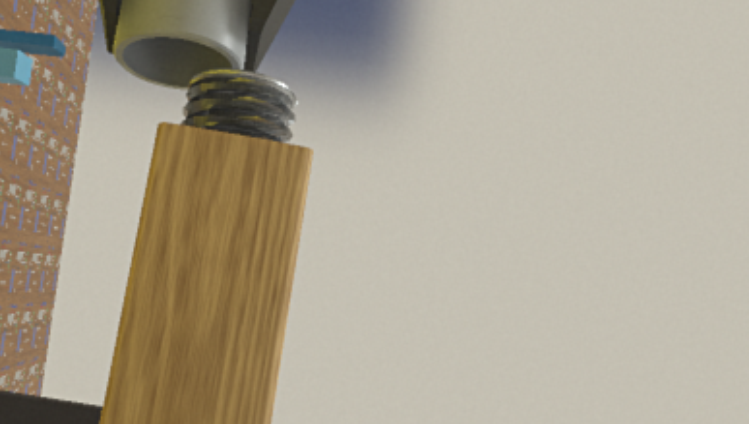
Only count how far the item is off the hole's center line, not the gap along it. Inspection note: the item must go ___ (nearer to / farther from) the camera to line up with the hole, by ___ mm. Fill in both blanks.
Farther from, 4.1 mm
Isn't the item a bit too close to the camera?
Yes
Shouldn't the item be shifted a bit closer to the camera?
No
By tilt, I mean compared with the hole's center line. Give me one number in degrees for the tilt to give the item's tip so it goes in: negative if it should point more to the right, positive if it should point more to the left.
+2°
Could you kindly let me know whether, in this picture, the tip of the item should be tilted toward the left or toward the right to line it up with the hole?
The tip should be tilted toward the left.
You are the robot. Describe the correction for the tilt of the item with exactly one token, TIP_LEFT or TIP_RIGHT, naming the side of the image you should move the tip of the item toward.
TIP_LEFT
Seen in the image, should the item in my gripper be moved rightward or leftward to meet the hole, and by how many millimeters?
Leftward, 10.0 mm
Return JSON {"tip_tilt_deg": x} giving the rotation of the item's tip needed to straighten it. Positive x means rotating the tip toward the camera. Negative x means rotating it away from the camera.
{"tip_tilt_deg": -2}
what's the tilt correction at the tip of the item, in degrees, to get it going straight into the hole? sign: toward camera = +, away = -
-2°
